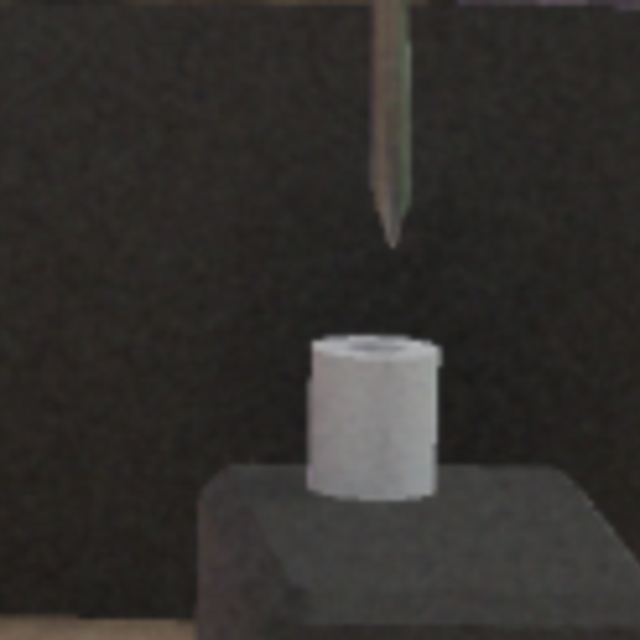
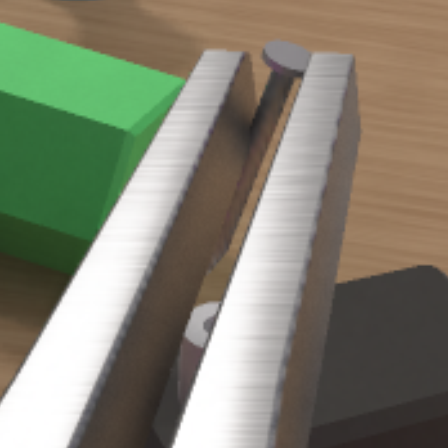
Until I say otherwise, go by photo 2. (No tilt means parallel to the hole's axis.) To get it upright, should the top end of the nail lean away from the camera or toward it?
toward

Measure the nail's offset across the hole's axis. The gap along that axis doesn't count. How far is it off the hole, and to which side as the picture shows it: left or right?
2.2 mm to the left

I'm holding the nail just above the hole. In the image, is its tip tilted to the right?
No
